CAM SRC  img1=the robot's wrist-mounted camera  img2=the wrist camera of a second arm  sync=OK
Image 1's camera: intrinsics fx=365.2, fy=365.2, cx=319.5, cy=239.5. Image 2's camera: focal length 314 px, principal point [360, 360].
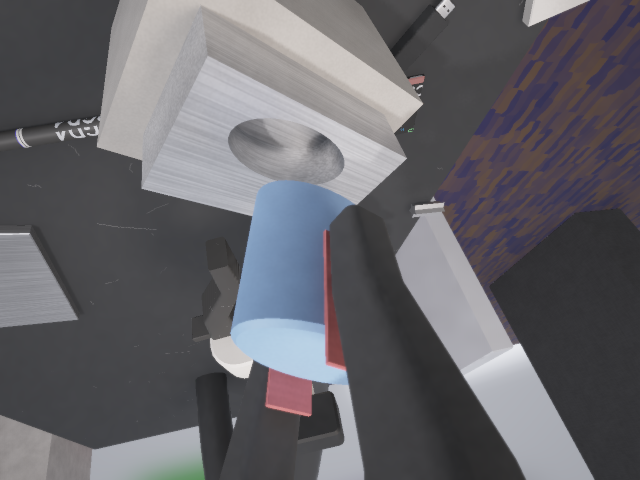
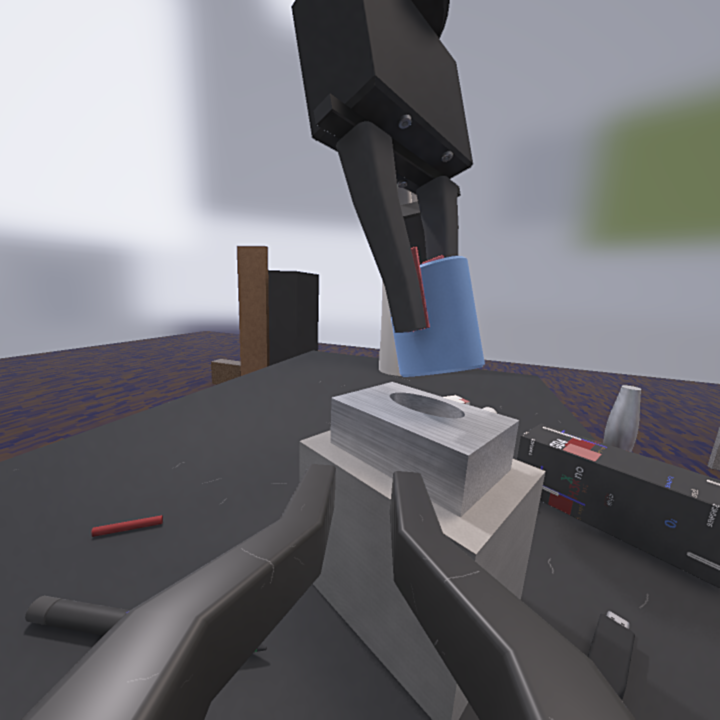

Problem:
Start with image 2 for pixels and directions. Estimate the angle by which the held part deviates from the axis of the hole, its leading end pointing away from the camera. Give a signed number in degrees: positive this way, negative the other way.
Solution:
-10

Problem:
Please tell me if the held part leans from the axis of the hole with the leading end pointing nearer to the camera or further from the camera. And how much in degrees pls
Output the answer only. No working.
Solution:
10° nearer

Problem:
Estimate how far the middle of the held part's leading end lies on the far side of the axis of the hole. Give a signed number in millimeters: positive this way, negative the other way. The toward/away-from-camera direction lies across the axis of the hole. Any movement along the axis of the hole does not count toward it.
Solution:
-7.7

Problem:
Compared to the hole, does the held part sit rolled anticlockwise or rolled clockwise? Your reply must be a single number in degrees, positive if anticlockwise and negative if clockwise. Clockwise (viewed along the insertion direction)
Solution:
4

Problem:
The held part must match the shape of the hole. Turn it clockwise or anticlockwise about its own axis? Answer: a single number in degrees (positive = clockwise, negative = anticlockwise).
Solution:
4

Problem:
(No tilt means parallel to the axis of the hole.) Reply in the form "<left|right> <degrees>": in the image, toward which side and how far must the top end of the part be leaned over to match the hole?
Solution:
right 15

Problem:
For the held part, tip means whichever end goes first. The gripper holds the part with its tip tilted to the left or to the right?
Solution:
The tip is tilted to the right.
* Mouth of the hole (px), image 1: [291, 155]
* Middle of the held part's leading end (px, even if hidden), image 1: [319, 216]
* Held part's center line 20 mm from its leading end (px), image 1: [319, 268]
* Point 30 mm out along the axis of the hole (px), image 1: [314, 236]
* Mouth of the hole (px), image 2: [424, 404]
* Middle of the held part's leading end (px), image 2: [439, 372]
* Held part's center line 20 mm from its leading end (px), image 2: [432, 326]
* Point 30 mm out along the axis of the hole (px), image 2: [430, 341]
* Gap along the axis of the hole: 18.1 mm
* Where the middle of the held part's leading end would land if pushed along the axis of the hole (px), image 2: [435, 411]
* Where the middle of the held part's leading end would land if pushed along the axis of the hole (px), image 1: [305, 172]

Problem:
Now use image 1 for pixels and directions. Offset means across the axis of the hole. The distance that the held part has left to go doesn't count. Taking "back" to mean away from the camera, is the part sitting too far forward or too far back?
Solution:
too far back

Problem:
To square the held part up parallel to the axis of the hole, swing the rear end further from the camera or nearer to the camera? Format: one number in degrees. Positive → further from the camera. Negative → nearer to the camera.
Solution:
14

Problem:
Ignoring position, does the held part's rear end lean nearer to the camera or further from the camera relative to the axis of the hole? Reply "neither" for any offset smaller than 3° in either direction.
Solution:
Nearer
